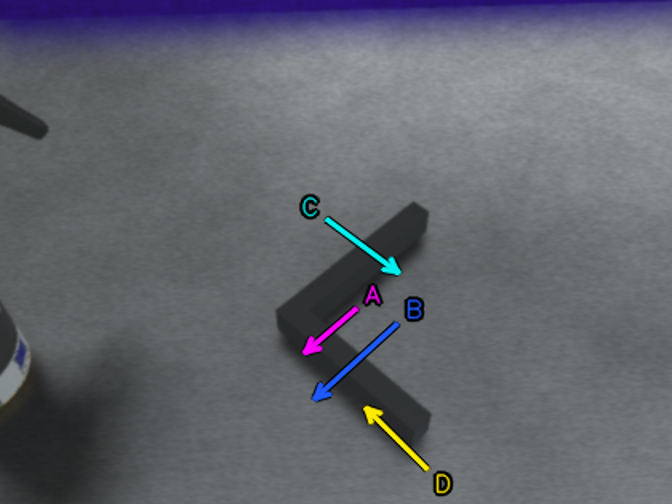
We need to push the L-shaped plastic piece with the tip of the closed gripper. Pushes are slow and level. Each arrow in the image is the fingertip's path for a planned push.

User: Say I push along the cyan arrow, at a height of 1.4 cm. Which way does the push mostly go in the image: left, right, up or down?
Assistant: right

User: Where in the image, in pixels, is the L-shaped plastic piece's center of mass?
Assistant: [357, 310]

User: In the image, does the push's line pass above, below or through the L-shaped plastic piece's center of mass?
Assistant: Above it

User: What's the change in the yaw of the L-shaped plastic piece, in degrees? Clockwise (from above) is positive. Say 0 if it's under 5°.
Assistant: 19
